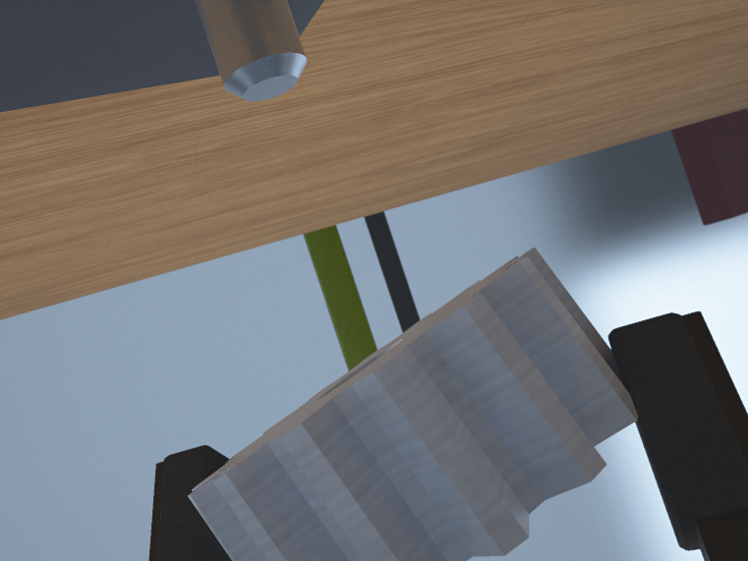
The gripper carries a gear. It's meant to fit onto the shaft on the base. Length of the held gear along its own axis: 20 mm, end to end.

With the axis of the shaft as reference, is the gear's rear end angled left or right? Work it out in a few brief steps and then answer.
Leading end at [358, 370]
10 mm back along its center line: [405, 434]
If it were straight, that would be at [383, 444]
The difference has a component of 23.4 px right
At about 7.87 px/mm, that's 23.4 / 7.87 = 3.0 mm
Its rear end leans asin(3.0 / 10) = 17° that way, so its leading end points left
Answer: Right
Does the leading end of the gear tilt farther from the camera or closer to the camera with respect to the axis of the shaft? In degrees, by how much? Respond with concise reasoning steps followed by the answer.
If it were straight, the gear would be seen about 95° from end-on
It's seen about 92° from end-on
Its rear end leans 95 - 92 = 3° closer to the camera, so its leading end points farther from the camera
Answer: Farther, 3°
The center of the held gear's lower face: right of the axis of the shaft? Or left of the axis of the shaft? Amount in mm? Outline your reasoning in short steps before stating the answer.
Leading end at [358, 370], shaft at [270, 88]
Gap along the axis ≈ 38.6 mm
Pushed straight on, it lands at [264, 84]
Its miss has a component of 4.7 px left
Scale that way ≈ 7.7 px/mm
Offset = 4.7 / 7.7 = 0.6 mm
Answer: Left, 0.6 mm
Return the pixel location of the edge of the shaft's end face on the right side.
[297, 79]
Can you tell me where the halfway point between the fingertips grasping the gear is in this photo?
[405, 412]
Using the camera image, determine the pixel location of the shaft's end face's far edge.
[273, 97]
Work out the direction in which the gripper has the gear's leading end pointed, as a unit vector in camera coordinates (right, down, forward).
[-0.58, -0.81, 0.06]
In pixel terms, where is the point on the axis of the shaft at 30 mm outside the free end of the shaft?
[342, 305]
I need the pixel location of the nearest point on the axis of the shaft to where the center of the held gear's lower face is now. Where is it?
[363, 367]
